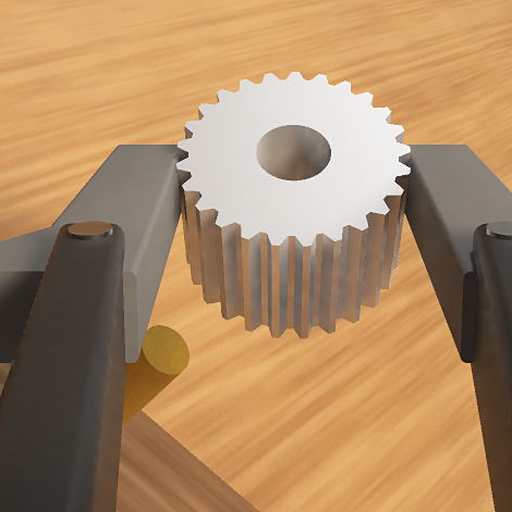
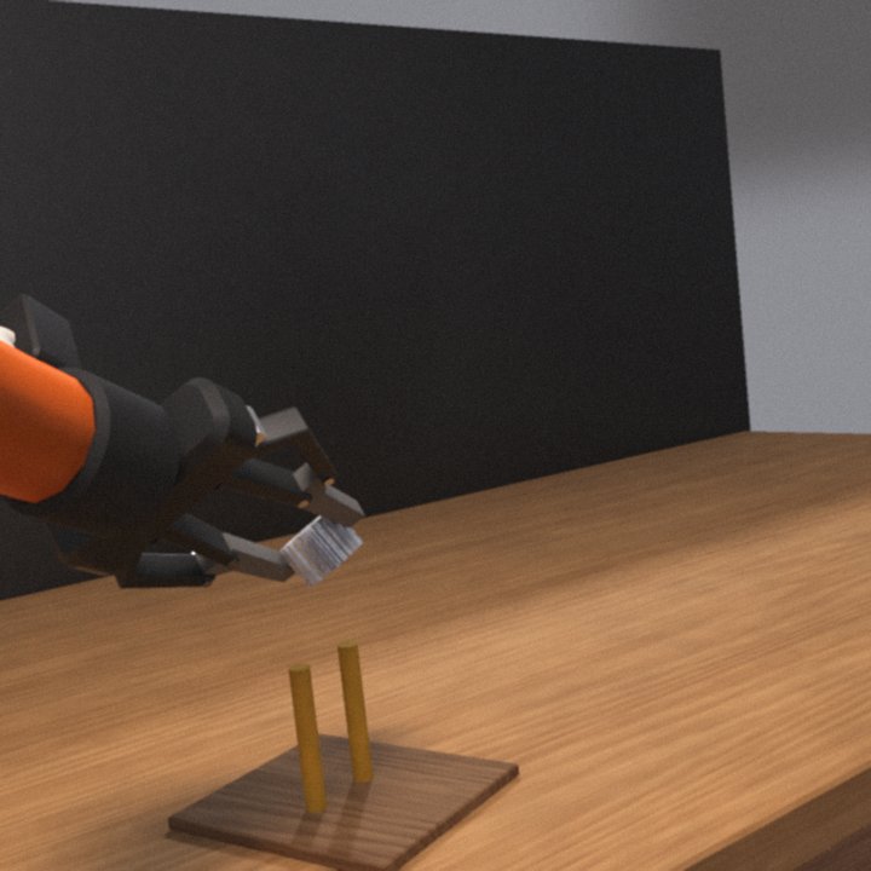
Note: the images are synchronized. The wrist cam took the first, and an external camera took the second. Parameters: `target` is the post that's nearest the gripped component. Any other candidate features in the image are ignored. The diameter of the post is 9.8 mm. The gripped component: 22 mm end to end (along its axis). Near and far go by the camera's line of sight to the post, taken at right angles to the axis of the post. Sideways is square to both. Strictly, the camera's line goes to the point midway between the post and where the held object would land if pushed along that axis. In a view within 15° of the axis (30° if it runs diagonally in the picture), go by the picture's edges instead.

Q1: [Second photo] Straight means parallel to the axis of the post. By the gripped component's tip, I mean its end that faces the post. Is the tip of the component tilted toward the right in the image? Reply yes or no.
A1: yes
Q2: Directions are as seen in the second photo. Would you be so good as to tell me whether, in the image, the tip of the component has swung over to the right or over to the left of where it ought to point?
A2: It has swung 33° over to the right.
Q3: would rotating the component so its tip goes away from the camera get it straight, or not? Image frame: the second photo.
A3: yes
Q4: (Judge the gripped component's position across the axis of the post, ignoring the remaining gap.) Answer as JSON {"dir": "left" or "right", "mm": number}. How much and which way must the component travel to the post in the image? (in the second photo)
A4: {"dir": "right", "mm": 0.8}
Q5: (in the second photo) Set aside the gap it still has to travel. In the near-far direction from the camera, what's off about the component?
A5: It's too near the camera.
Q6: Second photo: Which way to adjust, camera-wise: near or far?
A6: Far.
